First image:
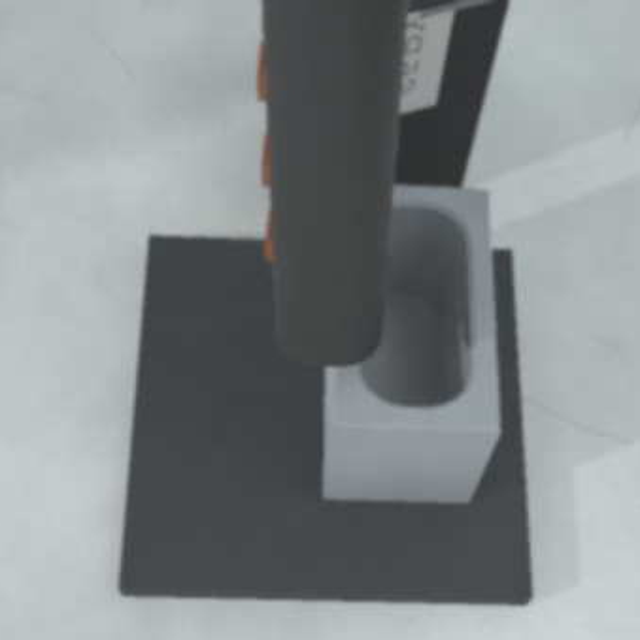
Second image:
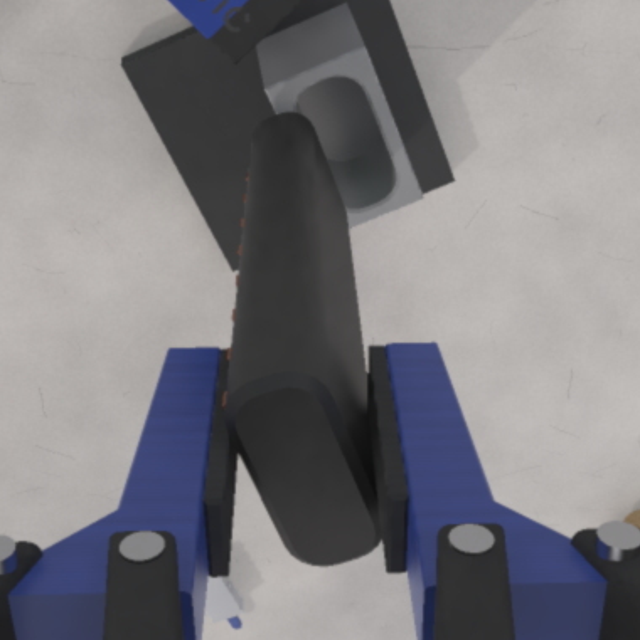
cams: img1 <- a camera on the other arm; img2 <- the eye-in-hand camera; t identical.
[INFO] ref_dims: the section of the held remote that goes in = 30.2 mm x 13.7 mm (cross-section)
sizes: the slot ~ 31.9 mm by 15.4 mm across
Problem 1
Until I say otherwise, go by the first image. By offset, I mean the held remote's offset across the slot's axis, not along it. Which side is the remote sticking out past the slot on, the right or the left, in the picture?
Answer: left

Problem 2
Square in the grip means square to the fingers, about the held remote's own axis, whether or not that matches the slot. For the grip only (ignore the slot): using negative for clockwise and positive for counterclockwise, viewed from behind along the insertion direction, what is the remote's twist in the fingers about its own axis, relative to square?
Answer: 20°

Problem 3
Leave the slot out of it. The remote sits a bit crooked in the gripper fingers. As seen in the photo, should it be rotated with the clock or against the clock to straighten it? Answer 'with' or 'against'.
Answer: with

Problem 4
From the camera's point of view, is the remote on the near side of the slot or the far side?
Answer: The near side.

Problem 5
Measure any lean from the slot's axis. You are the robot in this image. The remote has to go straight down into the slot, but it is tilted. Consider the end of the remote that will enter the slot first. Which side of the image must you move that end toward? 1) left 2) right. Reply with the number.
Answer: 1

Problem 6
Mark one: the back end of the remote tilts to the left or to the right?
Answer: left

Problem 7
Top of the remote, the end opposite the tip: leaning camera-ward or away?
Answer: Away

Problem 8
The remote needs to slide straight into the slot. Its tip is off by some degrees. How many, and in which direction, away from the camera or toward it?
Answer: 8 degrees, toward the camera.

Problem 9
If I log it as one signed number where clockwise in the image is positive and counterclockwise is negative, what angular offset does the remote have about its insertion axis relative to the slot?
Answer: 2°

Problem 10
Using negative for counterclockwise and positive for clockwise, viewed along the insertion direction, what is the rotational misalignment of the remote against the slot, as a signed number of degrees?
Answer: +2°

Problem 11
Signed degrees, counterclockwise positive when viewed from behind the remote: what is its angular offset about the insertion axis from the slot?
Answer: -2
